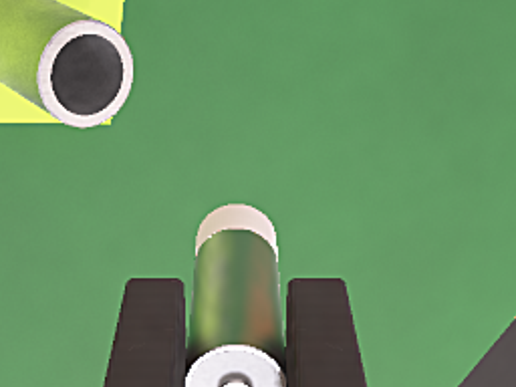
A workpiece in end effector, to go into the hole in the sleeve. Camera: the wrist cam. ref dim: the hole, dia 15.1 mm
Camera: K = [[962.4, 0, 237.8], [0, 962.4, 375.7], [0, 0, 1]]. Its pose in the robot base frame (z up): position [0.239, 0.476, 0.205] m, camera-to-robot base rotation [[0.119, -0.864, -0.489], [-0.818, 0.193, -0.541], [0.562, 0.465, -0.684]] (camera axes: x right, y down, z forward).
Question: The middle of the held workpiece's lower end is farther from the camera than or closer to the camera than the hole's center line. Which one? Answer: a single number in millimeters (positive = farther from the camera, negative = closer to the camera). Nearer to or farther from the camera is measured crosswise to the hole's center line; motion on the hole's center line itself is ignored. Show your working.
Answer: Tip at (236, 240), hole at (87, 75)
Gap along the axis ≈ 34.7 mm
Pushed straight in, it lands at (141, 178)
Its miss has a component of 96.8 px farther from the camera
Scale that way ≈ 4.41 px/mm
Offset = 96.8 / 4.41 = 22.0 mm
Answer: 22.0
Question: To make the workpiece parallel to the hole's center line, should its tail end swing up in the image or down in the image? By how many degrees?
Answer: Up, 19°
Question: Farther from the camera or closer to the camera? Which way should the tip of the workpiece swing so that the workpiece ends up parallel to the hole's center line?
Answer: Closer
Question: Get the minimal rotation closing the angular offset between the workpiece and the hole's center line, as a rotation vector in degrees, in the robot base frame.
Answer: [34, 3, 0]
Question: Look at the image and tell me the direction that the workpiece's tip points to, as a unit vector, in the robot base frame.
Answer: [0.04, -0.56, -0.83]
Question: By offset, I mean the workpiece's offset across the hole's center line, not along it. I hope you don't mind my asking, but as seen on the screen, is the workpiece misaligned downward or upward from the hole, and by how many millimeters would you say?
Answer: Downward, 11.6 mm
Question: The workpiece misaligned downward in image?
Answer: Yes
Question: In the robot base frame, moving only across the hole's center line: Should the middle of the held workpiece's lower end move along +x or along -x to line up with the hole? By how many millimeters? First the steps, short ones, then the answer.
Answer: Move down in the image ≈ -11.6 mm, along [-0.86, 0.50, 0.00]
Move farther from the camera ≈ -21.9 mm, along [-0.50, -0.86, 0.00]
x: -11.6 × -0.86 + -21.9 × -0.5 = 20.9 mm
Answer: +x, 20.9 mm
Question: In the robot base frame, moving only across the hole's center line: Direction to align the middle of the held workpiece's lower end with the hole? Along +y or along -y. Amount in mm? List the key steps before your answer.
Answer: Move down in the image ≈ -11.6 mm, along [-0.86, 0.50, 0.00]
Move farther from the camera ≈ -21.9 mm, along [-0.50, -0.86, 0.00]
y: -11.6 × 0.5 + -21.9 × -0.86 = 13.0 mm
Answer: +y, 13.0 mm
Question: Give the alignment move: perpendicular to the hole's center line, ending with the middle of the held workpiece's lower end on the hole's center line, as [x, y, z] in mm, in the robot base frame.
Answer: [21.0, 13.2, 0.0]
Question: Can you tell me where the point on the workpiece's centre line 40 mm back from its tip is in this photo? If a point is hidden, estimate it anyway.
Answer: (235, 353)
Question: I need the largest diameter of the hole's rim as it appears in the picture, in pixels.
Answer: 82 px
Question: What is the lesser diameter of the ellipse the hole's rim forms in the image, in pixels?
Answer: 71 px
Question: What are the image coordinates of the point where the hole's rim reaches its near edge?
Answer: (56, 55)
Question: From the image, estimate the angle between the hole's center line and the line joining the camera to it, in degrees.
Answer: 30°
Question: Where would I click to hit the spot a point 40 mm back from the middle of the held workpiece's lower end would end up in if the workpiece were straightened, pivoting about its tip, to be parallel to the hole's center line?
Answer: (384, 337)
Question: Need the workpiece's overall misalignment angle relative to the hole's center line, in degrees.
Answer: 34°
